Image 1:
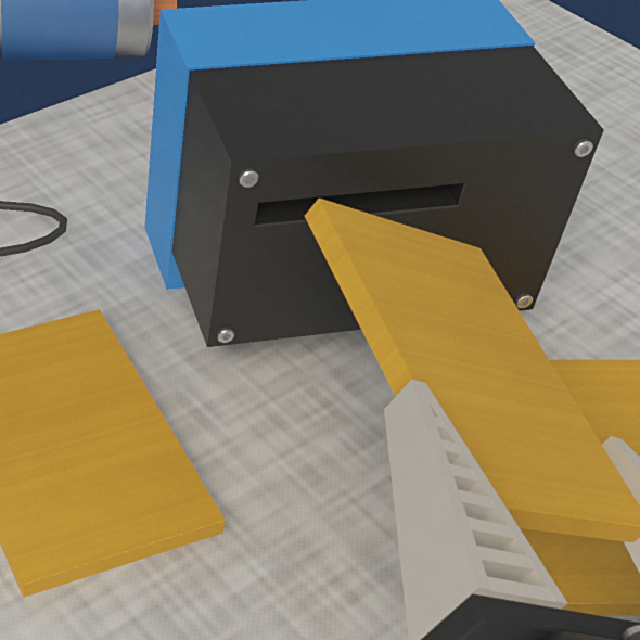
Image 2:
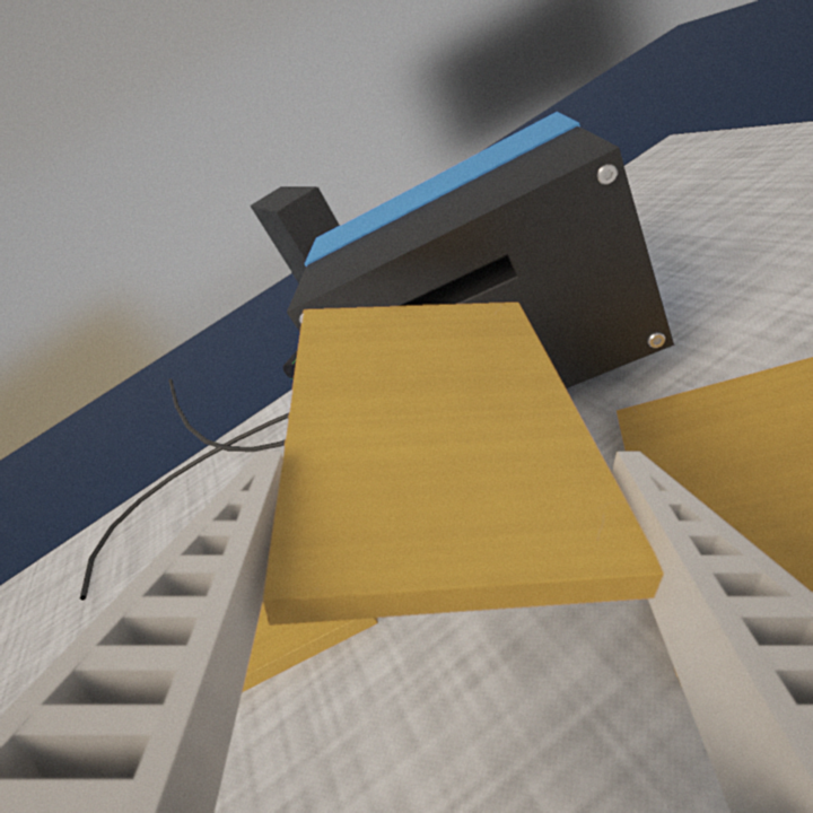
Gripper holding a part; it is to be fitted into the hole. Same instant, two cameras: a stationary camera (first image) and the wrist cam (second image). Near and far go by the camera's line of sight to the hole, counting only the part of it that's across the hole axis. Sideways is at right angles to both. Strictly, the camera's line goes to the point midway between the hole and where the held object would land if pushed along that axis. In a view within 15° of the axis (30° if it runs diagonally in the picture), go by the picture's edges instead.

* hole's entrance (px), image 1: (361, 204)
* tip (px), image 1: (396, 232)
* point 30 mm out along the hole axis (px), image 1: (397, 268)
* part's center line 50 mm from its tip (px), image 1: (471, 365)
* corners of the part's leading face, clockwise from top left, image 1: (318, 197), (479, 248), (465, 263), (304, 215)
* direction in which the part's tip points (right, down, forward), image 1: [-0.25, -0.77, 0.59]
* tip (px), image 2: (412, 315)
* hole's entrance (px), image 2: (423, 307)
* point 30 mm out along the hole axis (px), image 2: (426, 347)
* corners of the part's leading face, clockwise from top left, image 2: (303, 309), (518, 302), (515, 321), (305, 329)
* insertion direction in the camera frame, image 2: [0.00, -0.54, 0.84]
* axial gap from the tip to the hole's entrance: 24.6 mm
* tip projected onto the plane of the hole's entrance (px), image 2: (411, 285)
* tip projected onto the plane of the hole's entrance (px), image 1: (366, 180)

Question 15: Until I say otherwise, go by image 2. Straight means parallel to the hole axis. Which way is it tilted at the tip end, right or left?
left

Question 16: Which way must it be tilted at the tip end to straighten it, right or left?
right

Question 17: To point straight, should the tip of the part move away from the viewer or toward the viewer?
away

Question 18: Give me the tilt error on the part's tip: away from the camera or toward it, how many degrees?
Toward the camera, 3°

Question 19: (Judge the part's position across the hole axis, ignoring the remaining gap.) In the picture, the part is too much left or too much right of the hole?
Too much left

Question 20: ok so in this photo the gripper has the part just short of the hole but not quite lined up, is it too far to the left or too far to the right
too far to the left

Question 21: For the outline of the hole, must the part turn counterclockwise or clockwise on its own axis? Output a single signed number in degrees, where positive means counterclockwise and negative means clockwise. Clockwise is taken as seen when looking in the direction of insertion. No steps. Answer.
27

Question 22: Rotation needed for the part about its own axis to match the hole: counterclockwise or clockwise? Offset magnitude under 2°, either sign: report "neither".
counterclockwise

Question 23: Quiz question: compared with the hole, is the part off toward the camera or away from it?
Toward it

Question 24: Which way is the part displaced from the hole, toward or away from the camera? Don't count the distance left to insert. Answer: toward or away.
toward
